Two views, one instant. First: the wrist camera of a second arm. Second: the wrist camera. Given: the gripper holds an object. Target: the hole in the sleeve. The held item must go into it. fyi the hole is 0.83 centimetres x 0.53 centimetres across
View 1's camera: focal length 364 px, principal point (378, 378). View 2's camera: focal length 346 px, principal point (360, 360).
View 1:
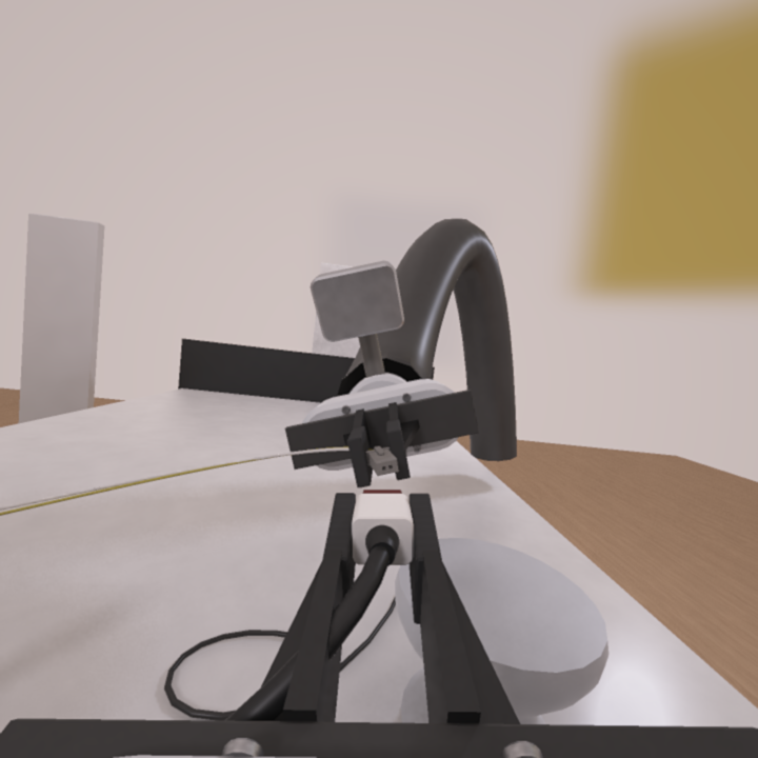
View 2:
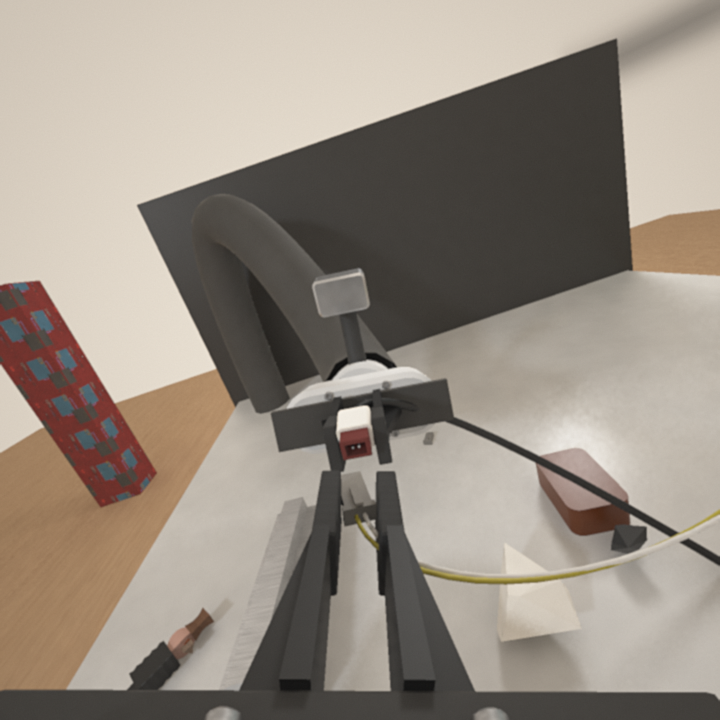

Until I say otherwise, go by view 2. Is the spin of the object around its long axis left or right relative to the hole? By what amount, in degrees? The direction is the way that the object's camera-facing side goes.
Right, 8 degrees

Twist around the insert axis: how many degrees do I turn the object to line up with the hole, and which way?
8°, counterclockwise

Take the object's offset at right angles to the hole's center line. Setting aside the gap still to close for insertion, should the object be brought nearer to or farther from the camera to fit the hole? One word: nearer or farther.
farther

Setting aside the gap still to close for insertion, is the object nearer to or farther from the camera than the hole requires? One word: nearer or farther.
nearer

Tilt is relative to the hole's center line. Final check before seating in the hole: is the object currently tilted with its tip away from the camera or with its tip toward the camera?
It is tilted with its tip 3° away from the camera.

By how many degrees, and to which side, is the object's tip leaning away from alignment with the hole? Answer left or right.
12 degrees, left

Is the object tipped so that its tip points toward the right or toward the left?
Its tip points toward the left.
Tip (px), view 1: (387, 467)
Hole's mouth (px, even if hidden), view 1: (382, 503)
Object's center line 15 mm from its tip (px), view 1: (378, 457)
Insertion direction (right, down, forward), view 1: [-0.01, 0.04, -1.00]
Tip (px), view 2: (348, 479)
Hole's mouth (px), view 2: (356, 449)
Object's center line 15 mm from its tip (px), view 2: (358, 510)
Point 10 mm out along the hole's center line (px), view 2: (356, 465)
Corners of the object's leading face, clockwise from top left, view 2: (335, 475), (360, 470), (360, 483), (337, 488)
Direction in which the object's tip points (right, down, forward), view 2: [-0.23, -0.28, 0.93]
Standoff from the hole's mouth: 22.6 mm
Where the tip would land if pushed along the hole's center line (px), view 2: (349, 440)
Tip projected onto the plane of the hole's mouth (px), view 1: (388, 488)

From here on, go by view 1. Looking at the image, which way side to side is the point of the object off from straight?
Right
